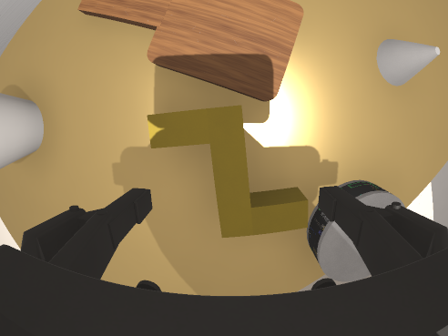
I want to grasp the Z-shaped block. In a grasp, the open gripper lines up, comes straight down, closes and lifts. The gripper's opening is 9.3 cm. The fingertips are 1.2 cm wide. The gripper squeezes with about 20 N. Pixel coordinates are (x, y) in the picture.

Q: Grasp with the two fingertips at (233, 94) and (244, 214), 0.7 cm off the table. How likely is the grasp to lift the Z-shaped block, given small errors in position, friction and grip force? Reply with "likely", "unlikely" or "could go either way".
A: unlikely
